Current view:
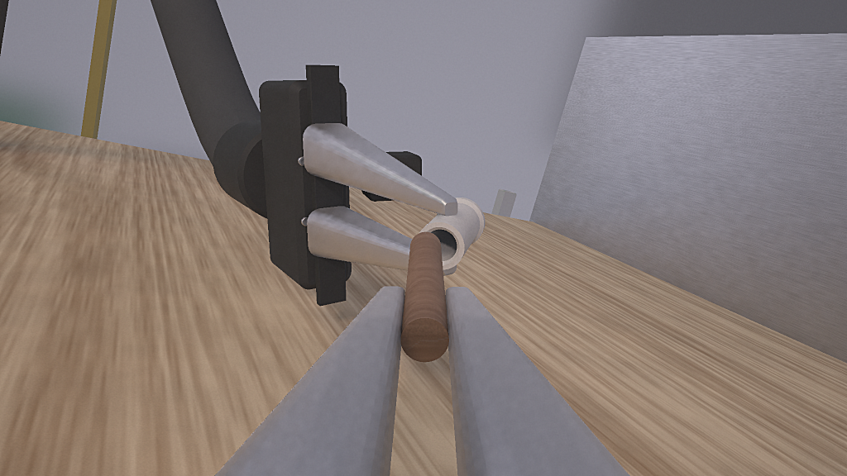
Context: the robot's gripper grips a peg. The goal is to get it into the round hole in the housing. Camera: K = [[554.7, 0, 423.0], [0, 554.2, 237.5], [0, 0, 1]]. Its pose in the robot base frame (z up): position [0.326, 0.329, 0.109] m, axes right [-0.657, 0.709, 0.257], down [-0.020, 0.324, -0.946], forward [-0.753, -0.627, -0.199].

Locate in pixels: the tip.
x=425, y=246
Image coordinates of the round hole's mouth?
x=440, y=246
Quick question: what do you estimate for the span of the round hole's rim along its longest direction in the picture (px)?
33
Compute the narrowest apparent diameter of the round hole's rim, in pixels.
31
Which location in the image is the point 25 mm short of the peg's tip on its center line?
x=425, y=270
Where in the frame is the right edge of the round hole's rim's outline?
x=456, y=247
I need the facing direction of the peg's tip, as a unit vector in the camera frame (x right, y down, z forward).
[0.01, -0.27, 0.96]
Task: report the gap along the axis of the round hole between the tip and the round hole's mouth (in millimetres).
18
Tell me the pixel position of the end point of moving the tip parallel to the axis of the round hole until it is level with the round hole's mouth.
x=437, y=233
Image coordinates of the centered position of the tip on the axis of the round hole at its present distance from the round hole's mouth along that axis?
x=428, y=260
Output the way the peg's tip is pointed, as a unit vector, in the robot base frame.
[-0.72, -0.69, 0.06]
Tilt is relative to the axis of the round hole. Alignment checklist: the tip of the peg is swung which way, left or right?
left
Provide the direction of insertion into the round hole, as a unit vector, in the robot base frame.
[-0.86, -0.49, 0.12]
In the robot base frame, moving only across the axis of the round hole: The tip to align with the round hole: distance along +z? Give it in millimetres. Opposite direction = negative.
-4
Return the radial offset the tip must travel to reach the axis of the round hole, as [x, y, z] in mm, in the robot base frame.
[-1.5, 1.6, -4.2]
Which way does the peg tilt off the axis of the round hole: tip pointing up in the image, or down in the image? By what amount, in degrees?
0°
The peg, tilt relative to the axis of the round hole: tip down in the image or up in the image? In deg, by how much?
0°
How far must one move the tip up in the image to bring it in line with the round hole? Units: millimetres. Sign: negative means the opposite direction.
-5
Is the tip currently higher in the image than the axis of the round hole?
Yes
